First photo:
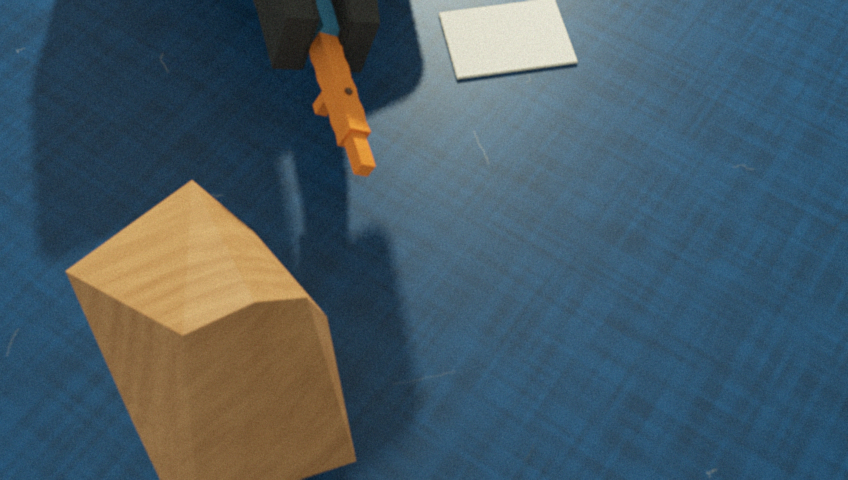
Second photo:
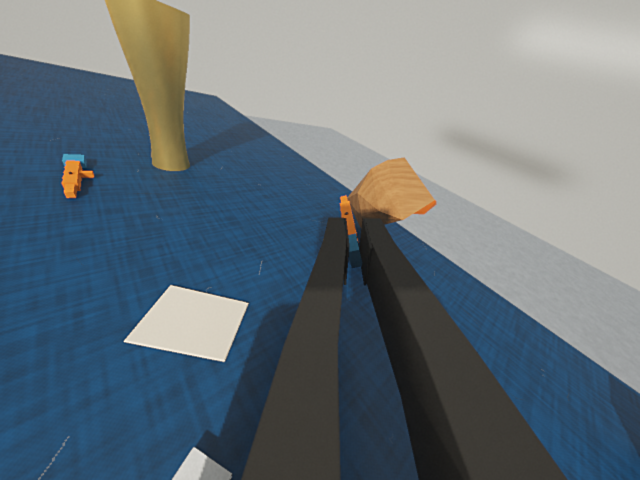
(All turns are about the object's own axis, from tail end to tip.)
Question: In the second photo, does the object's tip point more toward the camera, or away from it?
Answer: Away

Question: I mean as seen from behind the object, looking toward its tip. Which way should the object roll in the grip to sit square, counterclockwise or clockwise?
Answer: Clockwise

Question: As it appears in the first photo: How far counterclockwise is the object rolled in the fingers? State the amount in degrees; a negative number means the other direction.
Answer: -16
